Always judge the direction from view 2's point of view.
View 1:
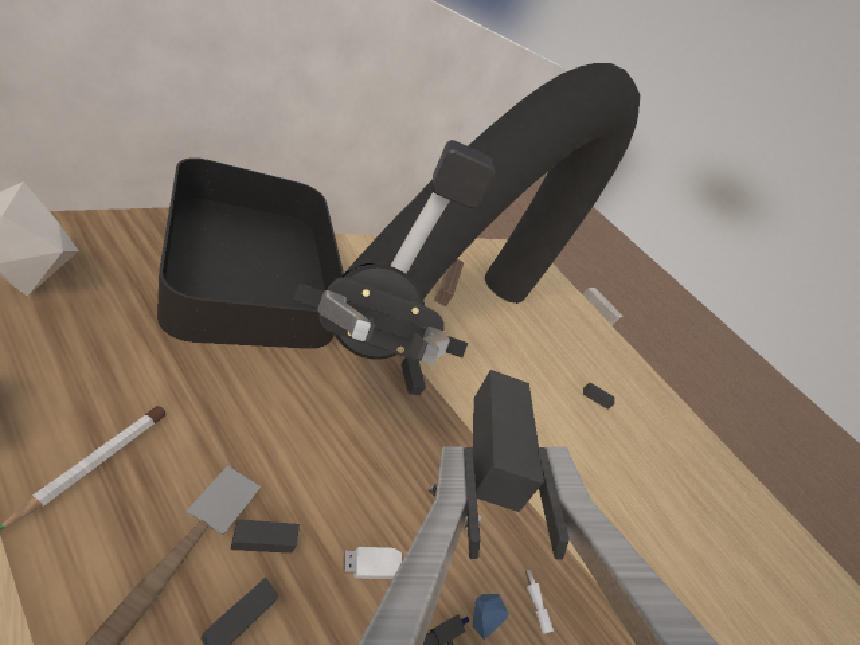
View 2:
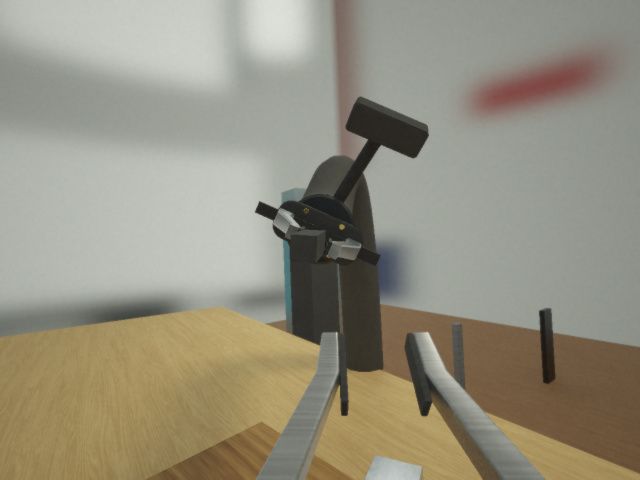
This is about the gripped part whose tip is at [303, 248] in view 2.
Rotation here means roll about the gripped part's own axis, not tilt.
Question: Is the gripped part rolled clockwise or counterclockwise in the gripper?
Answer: Counterclockwise
